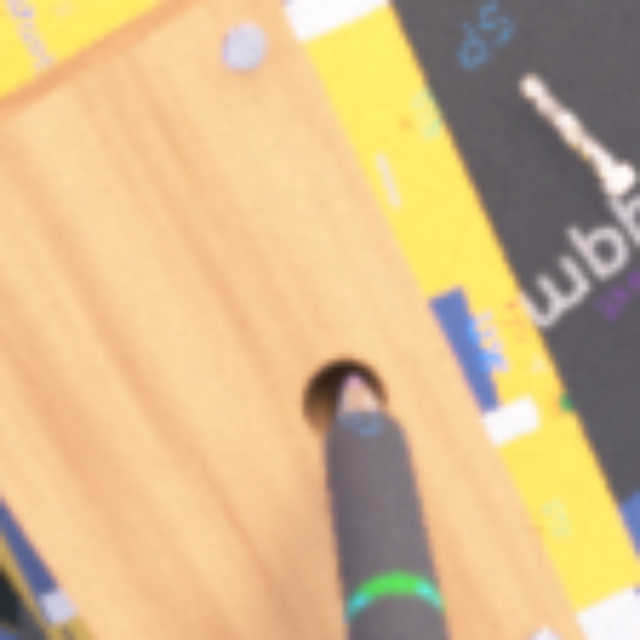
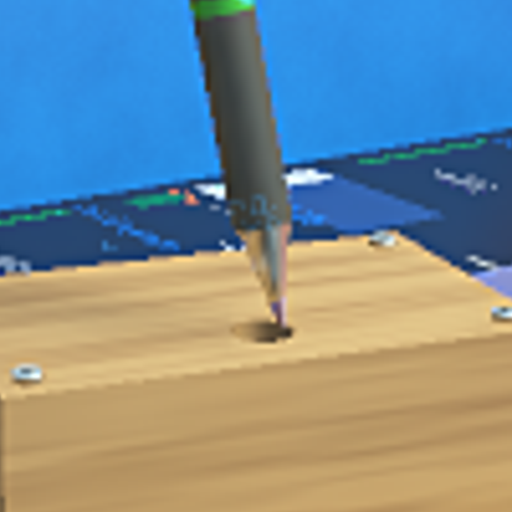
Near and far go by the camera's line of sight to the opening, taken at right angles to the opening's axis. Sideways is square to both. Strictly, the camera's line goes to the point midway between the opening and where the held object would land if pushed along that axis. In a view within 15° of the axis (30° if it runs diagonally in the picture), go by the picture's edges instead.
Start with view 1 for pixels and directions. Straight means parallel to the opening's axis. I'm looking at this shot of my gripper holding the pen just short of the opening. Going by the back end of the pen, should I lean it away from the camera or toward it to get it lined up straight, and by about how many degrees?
Toward the camera, 9°
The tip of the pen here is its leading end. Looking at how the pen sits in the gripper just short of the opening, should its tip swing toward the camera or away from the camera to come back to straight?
Its tip should swing 9° away from the camera.
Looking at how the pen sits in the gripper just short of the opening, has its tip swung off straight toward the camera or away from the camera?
Its tip has swung 9° toward the camera.
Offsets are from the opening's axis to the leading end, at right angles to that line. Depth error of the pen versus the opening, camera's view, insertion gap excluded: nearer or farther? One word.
nearer
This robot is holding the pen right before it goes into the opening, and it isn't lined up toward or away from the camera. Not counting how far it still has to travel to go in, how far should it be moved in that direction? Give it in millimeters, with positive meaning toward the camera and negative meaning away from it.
-2.1 mm
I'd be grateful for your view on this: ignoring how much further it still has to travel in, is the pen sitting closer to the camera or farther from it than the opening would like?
closer
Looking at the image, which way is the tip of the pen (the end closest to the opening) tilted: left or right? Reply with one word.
right
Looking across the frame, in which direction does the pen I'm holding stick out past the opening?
To the right.
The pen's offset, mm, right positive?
2.0 mm
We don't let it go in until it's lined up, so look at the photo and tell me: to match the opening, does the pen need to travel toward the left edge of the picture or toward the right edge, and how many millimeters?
Toward the left edge, 2.0 mm
